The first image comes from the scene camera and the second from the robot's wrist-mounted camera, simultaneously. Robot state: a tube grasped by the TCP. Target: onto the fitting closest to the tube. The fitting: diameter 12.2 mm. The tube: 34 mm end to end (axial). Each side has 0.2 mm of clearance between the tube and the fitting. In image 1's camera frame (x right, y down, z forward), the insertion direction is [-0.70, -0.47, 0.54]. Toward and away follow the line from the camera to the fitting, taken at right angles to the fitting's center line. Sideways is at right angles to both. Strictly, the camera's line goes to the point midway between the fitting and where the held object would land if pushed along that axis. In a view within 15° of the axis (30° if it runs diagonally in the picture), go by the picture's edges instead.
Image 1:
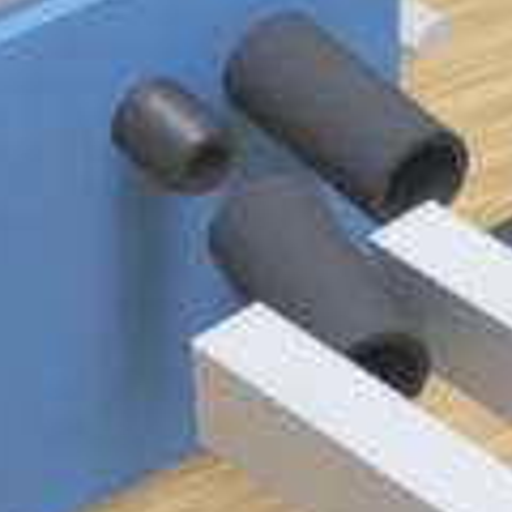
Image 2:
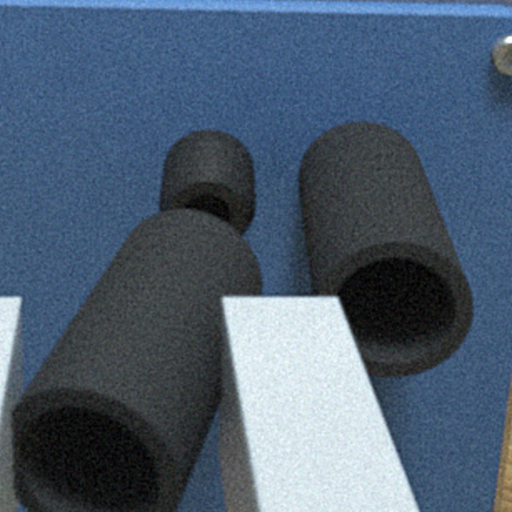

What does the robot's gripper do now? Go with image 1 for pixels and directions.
Swing the tube's rear end 10.9° up in the image and 6.5° away from the camera, pivoting on its leading end. Move the tube 0.1 cm up in the image and 0.1 cm away from the camera. Then guide it straight on.
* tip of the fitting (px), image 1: (207, 164)
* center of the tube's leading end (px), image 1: (263, 223)
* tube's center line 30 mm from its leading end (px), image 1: (359, 363)
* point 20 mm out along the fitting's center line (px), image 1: (297, 239)
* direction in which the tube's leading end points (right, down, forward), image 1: [-0.53, -0.54, 0.65]
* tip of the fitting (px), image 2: (206, 216)
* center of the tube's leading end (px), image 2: (190, 274)
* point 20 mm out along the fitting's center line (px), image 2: (202, 299)
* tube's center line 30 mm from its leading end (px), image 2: (103, 441)
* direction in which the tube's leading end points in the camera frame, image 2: [0.31, -0.34, 0.89]
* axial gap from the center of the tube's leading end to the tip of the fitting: 1.5 cm
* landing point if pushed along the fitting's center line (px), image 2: (194, 215)
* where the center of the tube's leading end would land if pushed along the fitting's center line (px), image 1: (197, 168)
